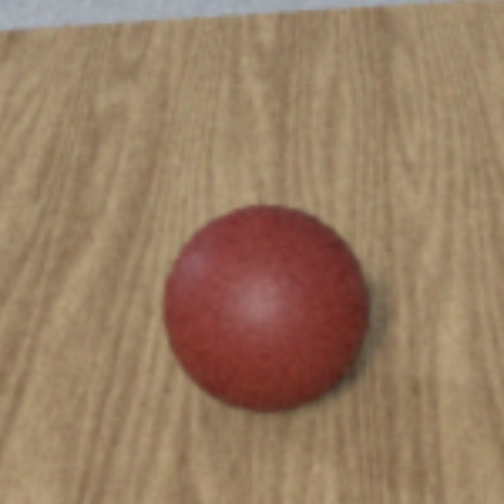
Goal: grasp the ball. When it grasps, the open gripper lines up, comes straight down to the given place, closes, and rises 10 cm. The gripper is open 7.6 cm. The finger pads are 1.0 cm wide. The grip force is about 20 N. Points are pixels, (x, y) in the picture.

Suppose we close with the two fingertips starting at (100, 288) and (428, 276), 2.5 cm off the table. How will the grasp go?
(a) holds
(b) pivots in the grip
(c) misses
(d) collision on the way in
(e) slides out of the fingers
a
